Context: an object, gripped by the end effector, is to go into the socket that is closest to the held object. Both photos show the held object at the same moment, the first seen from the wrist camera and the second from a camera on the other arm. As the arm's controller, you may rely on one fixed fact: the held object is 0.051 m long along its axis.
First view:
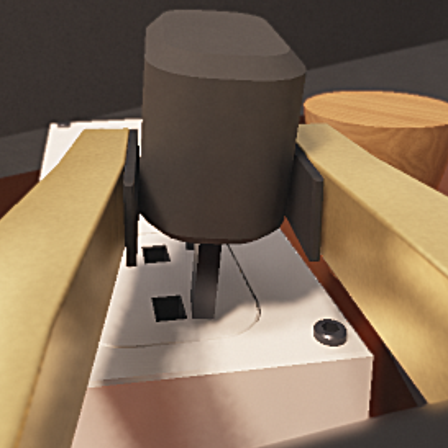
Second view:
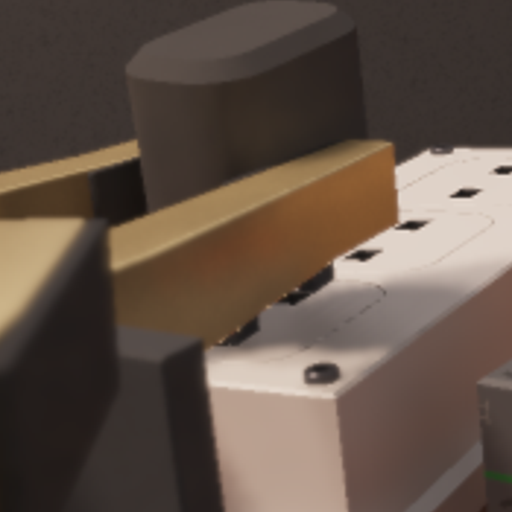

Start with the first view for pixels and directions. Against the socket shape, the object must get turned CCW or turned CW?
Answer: CCW
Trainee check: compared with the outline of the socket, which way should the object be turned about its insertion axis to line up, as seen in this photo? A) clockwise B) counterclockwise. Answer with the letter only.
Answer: B
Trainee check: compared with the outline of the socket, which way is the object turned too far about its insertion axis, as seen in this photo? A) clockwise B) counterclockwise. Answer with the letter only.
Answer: A
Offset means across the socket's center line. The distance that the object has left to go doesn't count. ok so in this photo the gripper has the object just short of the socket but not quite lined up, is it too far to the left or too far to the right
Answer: too far to the right
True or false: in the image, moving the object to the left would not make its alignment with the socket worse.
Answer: True
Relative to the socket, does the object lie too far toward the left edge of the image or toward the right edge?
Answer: It lies too far toward the right edge.
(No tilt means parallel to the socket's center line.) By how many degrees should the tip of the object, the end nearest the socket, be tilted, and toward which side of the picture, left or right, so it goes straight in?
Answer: 4° to the right
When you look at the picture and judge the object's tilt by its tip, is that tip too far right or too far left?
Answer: The tip is too far left.
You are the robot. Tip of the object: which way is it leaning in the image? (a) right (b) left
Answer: b
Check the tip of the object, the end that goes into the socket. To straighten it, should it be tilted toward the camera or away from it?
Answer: Toward the camera
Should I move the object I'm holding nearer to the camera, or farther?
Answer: I should move it farther.
